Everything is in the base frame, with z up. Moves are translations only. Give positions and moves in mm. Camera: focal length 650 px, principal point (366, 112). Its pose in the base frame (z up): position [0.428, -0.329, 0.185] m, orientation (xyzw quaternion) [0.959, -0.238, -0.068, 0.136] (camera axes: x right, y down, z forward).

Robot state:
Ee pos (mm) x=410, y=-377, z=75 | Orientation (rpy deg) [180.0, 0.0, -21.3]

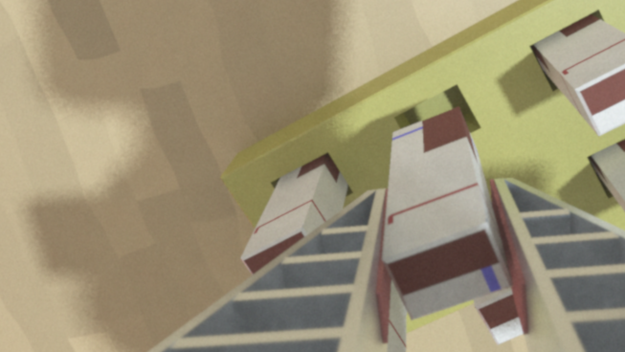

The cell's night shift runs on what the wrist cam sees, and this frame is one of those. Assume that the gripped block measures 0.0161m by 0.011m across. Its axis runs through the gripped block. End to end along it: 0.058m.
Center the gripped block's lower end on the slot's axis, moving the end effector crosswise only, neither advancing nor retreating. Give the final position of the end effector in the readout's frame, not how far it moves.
x=410, y=-381, z=75
